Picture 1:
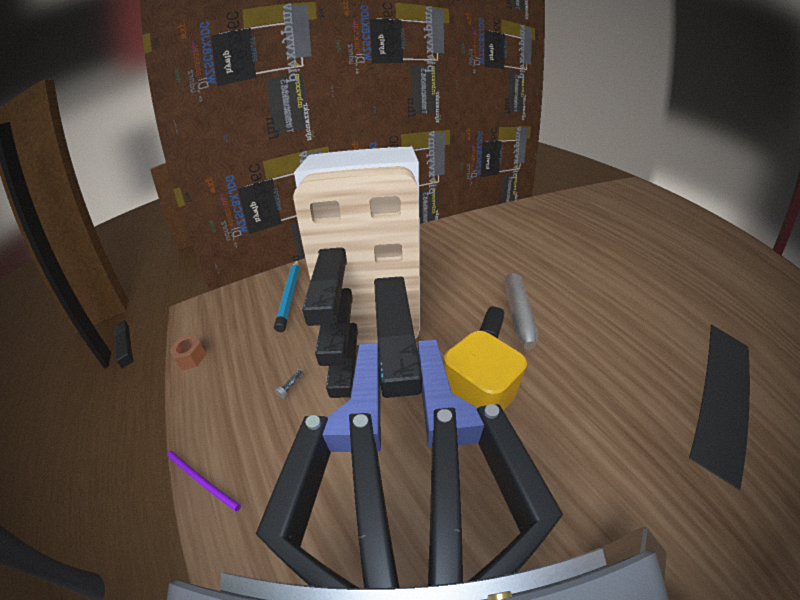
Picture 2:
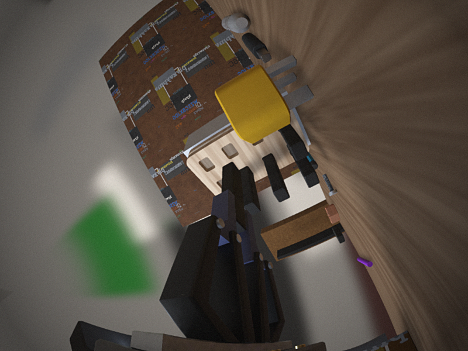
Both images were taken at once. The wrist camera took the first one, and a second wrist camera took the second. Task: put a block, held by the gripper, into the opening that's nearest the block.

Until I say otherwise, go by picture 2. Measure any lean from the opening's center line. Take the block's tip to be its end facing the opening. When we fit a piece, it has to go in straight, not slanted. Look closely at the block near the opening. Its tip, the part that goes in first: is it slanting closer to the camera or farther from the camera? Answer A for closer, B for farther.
B
